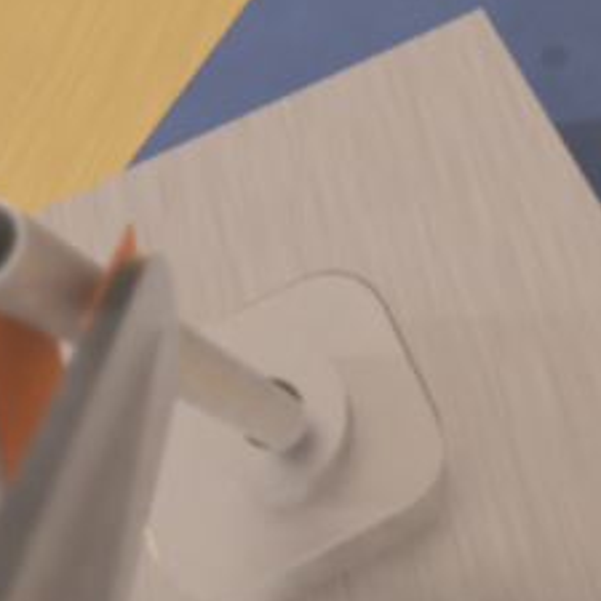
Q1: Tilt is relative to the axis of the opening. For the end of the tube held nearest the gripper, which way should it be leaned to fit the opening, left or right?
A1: right
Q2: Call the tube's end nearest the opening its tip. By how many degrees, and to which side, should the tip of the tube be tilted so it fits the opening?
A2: 8° to the left
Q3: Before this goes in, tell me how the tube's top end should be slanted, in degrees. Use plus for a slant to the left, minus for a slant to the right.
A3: -8°
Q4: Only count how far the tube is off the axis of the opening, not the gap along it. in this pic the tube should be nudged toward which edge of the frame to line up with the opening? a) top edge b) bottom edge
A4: a
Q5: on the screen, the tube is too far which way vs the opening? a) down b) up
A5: a
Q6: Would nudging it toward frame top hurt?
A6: No
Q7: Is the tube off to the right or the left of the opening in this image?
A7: The right
